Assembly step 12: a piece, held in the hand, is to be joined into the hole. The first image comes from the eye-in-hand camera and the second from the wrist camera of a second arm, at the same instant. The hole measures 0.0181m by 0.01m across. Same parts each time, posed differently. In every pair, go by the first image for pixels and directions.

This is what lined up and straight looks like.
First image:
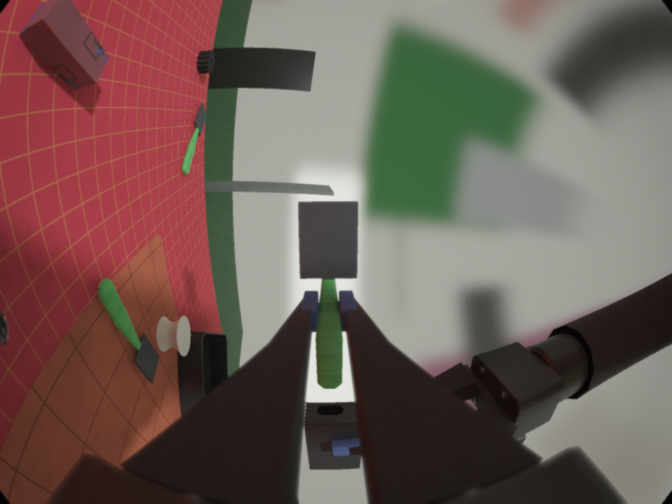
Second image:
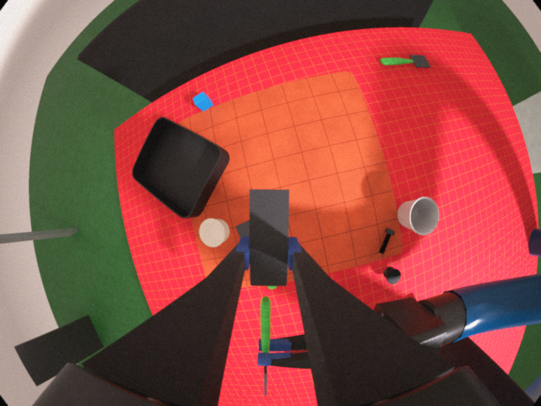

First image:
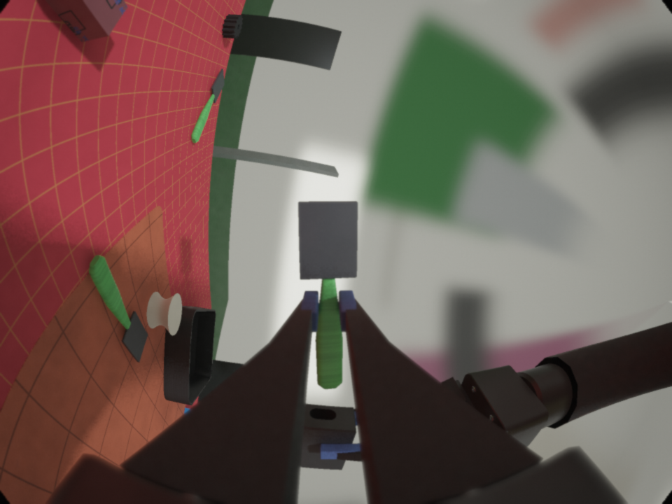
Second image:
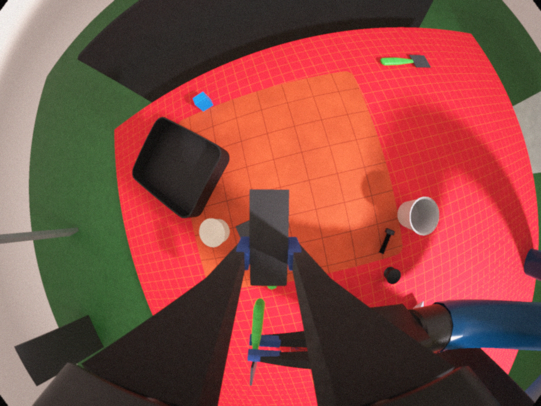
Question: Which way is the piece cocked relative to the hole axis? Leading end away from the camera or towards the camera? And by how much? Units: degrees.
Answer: Towards, 4°
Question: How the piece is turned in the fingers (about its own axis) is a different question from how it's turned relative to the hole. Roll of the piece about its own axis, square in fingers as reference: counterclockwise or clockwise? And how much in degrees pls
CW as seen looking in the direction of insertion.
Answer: Counterclockwise, 8°
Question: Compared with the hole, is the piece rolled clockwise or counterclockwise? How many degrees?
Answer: Counterclockwise, 8°
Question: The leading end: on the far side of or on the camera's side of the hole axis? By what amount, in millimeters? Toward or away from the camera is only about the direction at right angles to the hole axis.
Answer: Far side, 4.6 mm
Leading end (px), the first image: (329, 386)

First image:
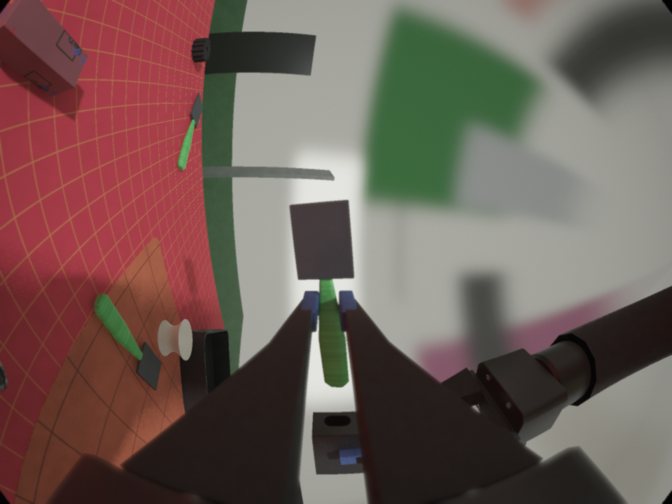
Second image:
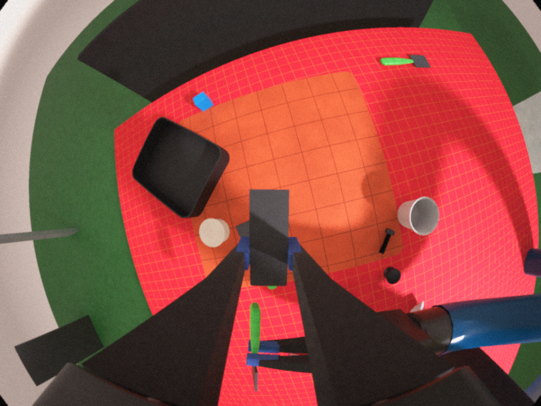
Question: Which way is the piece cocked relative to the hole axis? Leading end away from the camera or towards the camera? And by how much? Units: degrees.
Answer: Towards, 2°
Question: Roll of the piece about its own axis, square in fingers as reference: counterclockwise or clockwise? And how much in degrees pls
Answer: Clockwise, 10°
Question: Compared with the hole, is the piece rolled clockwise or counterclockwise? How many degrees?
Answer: Clockwise, 10°
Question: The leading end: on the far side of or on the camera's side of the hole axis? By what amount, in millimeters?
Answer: Far side, 7.9 mm
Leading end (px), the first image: (337, 385)

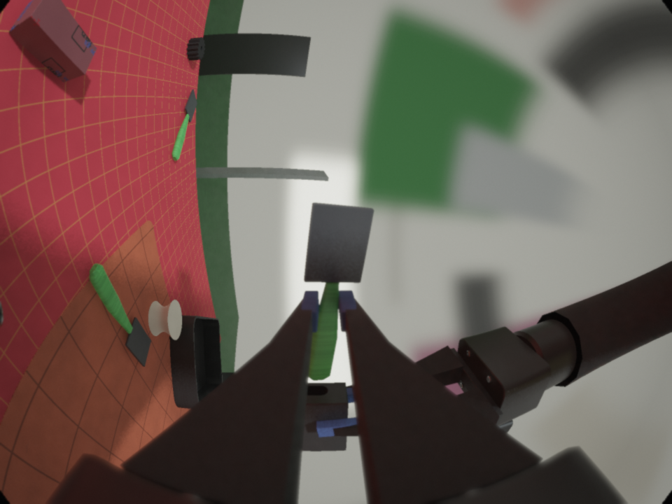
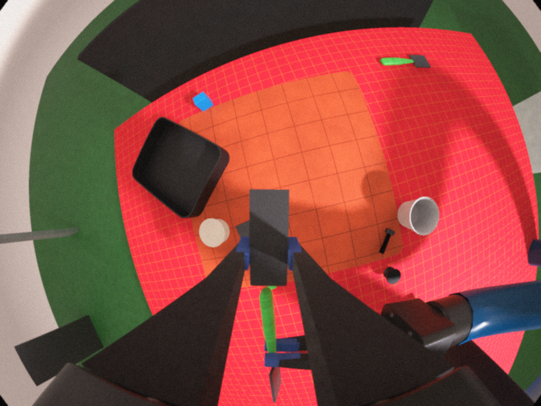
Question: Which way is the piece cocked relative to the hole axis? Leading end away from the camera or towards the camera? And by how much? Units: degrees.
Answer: Away, 6°
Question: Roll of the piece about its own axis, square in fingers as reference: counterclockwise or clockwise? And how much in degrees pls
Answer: Counterclockwise, 13°
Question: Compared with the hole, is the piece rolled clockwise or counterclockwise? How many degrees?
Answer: Counterclockwise, 12°
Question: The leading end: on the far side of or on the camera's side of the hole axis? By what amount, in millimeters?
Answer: 0.0 mm
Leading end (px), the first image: (318, 378)

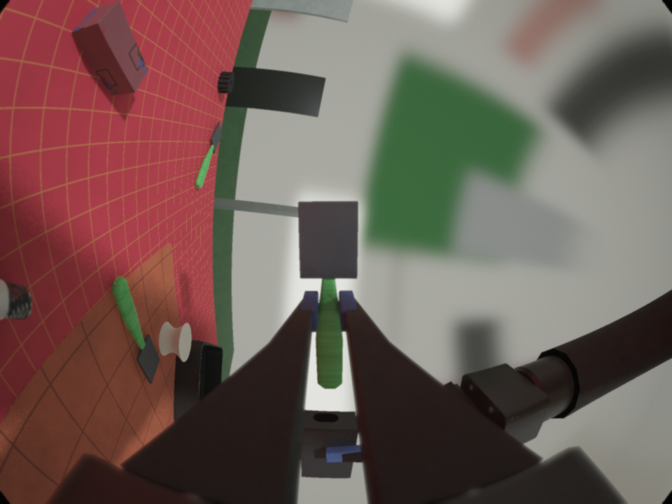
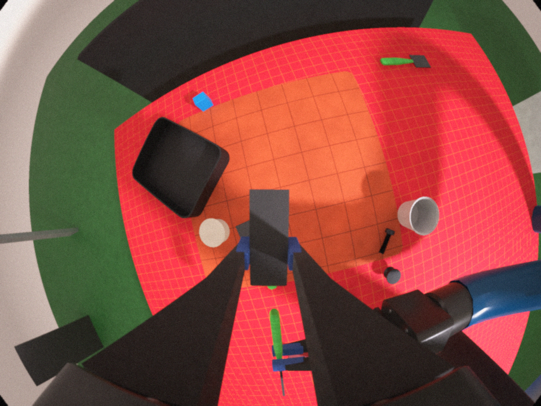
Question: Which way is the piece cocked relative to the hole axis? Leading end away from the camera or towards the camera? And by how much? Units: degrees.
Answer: Away, 6°
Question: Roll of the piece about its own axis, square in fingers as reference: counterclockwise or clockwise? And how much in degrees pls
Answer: Clockwise, 2°
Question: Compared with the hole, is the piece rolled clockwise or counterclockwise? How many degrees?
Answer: Clockwise, 2°
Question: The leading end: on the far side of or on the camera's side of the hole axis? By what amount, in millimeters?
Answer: Camera's side, 6.6 mm
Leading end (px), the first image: (329, 386)
